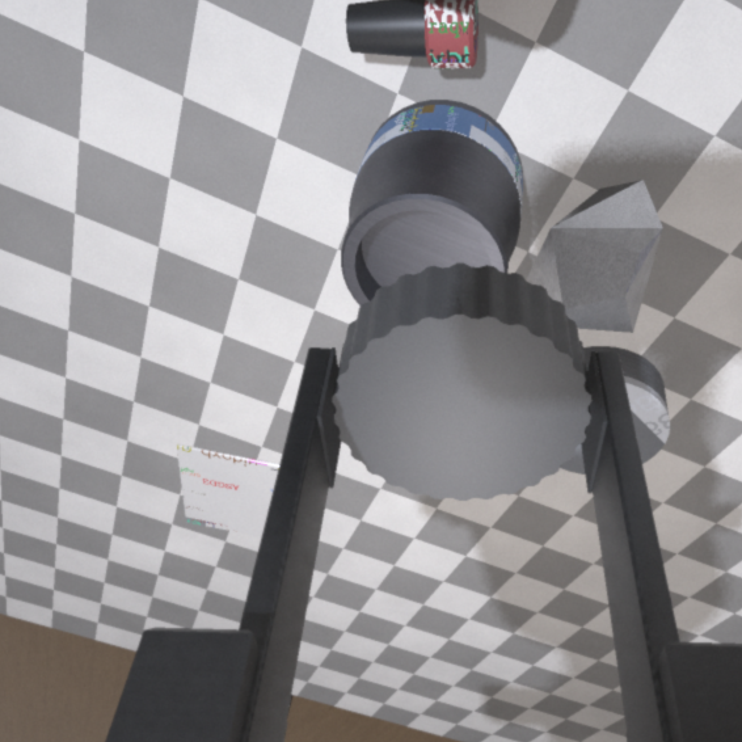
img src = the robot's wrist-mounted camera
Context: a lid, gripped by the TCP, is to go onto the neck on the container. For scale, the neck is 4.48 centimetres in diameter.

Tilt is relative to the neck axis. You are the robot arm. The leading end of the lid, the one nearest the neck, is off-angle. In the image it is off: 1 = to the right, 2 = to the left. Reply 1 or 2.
2
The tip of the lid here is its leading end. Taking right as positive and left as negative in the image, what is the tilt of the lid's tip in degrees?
-4.1°
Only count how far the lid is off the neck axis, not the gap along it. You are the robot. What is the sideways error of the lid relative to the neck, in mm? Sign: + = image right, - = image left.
+12.9 mm
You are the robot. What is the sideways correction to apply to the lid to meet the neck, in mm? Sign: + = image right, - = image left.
-12.9 mm
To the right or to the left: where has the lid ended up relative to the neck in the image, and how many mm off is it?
To the right, 12.9 mm
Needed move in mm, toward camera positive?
-10.4 mm
